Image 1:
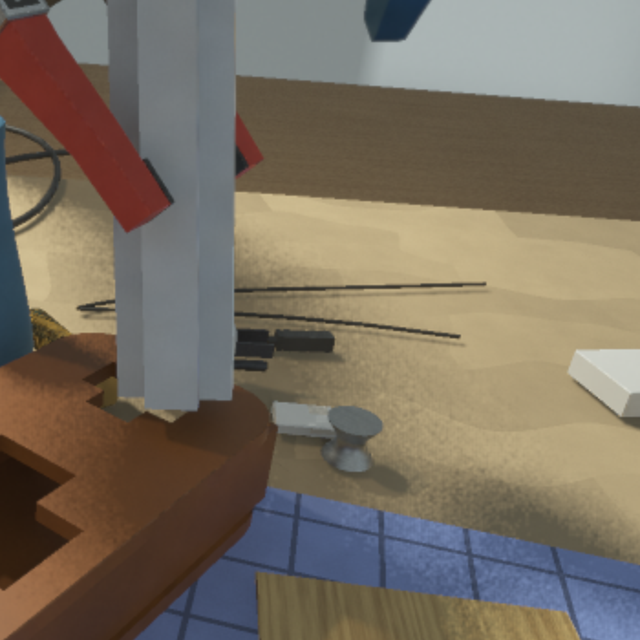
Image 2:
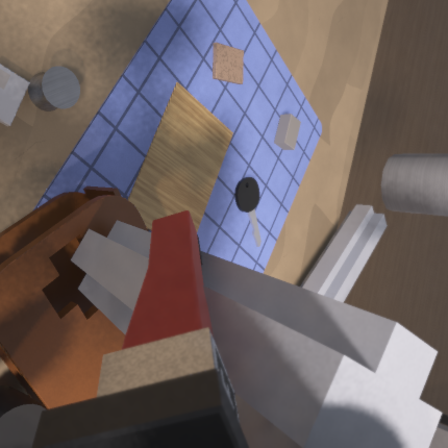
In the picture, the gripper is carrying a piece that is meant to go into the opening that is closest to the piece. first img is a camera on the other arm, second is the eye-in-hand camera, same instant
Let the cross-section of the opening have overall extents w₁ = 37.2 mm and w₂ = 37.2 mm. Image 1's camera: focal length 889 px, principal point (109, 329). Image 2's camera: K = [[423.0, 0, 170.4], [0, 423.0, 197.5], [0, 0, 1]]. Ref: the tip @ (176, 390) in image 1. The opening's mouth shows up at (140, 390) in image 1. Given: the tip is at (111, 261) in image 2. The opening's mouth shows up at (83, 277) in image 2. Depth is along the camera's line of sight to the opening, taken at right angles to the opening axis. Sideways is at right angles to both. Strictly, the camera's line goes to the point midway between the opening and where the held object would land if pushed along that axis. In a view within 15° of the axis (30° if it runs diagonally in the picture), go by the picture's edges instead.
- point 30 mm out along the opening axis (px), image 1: (149, 309)
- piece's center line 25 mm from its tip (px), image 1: (175, 315)
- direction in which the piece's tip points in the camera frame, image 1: [0.03, 0.96, 0.26]
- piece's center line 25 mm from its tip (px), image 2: (132, 274)
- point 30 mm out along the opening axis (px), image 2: (120, 292)
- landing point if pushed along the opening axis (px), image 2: (104, 259)
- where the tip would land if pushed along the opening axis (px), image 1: (174, 405)
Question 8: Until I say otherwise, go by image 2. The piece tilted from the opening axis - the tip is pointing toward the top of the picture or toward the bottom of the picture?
up
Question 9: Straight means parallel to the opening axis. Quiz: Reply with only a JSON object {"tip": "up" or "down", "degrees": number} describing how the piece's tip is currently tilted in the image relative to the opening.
{"tip": "up", "degrees": 7}
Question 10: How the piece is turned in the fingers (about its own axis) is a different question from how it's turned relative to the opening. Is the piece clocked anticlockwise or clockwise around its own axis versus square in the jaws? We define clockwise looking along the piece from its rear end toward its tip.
anticlockwise
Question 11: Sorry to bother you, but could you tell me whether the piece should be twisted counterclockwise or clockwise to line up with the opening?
Clockwise
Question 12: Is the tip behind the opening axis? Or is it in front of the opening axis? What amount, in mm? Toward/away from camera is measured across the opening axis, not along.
8 mm behind
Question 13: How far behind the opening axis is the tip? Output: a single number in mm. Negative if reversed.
8
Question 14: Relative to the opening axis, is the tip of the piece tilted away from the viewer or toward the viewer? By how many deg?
12° away
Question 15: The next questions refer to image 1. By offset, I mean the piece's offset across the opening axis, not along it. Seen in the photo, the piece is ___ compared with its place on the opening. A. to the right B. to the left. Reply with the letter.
A
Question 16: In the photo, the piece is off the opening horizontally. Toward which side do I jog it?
The left side
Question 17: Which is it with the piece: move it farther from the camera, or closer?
Move it farther from the camera, 7 mm.
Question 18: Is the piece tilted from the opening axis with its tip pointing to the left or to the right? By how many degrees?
7° right
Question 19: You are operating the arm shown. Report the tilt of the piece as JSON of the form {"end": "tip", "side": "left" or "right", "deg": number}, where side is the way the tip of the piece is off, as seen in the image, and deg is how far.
{"end": "tip", "side": "right", "deg": 7}
